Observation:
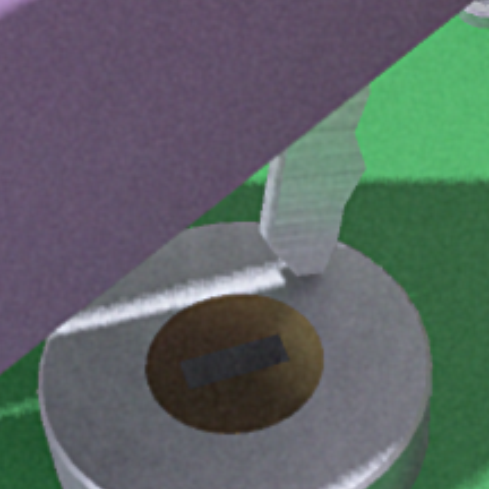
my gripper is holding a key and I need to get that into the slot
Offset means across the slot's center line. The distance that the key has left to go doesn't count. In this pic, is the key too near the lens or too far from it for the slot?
Too far

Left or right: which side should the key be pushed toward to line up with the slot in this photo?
left

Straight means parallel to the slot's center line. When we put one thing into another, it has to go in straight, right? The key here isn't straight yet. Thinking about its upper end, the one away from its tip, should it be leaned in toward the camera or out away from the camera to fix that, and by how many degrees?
In toward the camera, 12.6 degrees.

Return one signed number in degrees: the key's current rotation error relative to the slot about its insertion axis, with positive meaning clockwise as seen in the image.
-4.1

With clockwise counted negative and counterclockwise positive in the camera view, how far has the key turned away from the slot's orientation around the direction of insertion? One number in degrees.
+4.1°

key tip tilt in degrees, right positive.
-11.6
